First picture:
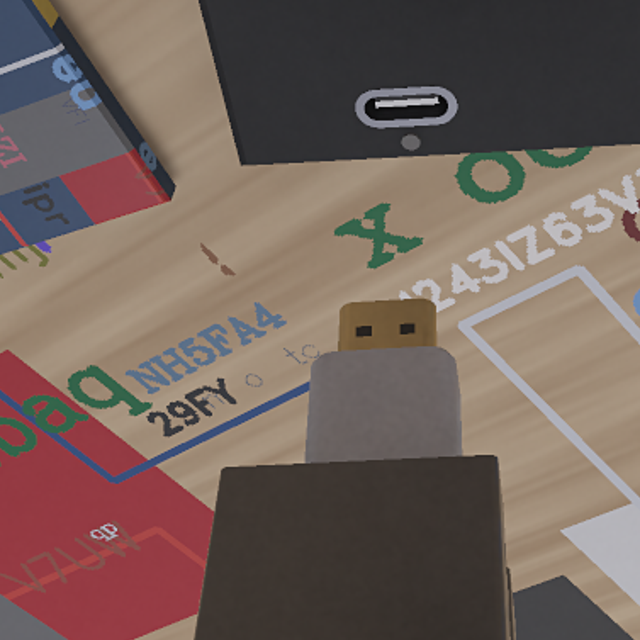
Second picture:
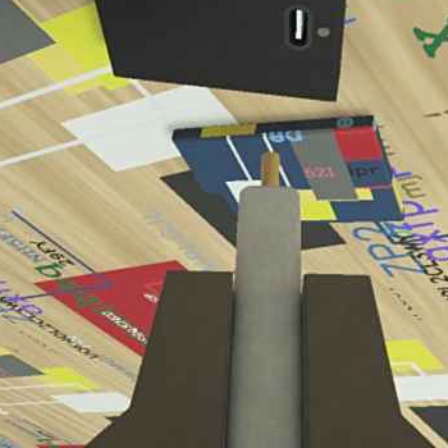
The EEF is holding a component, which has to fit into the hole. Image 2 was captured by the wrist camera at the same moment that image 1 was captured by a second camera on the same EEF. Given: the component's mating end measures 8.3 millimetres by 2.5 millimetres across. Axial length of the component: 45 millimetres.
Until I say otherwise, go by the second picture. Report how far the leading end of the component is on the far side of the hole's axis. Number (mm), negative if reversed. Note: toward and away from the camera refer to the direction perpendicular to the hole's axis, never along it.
-0.6
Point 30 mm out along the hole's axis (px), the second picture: [269, 173]
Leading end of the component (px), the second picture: [270, 168]
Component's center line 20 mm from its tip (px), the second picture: [267, 296]
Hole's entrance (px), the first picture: [406, 107]
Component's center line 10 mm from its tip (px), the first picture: [386, 407]
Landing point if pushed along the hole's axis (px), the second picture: [298, 25]

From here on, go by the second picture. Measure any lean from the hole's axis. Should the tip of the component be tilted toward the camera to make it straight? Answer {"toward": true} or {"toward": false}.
{"toward": true}

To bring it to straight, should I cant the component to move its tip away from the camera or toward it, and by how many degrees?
Tip toward the camera, 4°
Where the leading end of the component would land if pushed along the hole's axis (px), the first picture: [411, 106]
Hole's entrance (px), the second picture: [298, 28]
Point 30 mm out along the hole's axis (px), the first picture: [380, 310]
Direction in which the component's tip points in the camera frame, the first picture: [0.02, -0.71, 0.70]
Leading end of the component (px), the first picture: [387, 307]

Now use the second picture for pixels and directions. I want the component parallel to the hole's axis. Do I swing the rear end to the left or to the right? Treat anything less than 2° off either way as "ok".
Left

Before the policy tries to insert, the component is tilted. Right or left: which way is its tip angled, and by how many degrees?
Left, 8 degrees

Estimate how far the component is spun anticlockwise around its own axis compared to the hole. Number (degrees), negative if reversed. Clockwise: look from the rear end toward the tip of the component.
-1

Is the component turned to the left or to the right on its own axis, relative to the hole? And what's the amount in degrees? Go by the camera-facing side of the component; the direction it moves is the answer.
1° right

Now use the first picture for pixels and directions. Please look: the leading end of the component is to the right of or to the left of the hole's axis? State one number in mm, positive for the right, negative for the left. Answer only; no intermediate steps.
0.6
